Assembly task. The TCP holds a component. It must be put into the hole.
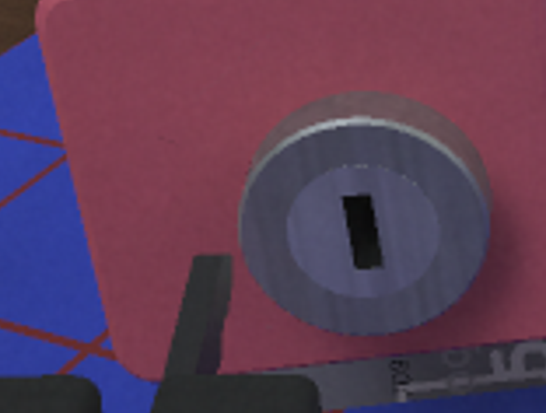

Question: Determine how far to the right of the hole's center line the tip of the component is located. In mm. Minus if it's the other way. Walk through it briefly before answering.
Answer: Leading end at [218, 264], hole at [363, 232]
Gap along the axis ≈ 14.2 mm
Pushed straight in, it lands at [248, 163]
Its miss has a component of 127.2 px left
Scale that way ≈ 12.05 px/mm
Offset = 127.2 / 12.05 = 10.6 mm
Answer: -10.6
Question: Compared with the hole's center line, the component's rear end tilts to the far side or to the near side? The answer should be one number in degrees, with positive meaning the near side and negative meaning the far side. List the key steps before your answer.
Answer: If it were straight, the component would be seen about 36° from end-on
It's seen about 41° from end-on
Its rear end leans 41 - 36 = 5° to the far side, so its leading end points to the near side
Answer: -5
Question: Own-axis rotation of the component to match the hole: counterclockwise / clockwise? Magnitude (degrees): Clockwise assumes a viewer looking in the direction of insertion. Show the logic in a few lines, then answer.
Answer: Across its leading end, its midline runs from [204, 264] to [232, 264]
Matched to the hole, that would run from [204, 266] to [232, 262]
So it's rolled about 7° clockwise
Answer: 7 degrees counterclockwise
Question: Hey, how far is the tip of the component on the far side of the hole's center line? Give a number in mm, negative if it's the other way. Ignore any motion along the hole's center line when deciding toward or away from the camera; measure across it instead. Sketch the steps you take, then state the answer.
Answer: Leading end at [218, 264], hole at [363, 232]
Gap along the axis ≈ 14.2 mm
Pushed straight in, it lands at [248, 163]
Its miss has a component of 44.0 px to the near side
Scale that way ≈ 10.46 px/mm
Offset = 44.0 / 10.46 = 4.2 mm
Answer: -4.2
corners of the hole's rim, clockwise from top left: [341, 196], [371, 193], [384, 267], [355, 270]
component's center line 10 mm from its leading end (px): [195, 360]
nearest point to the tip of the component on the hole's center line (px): [345, 338]
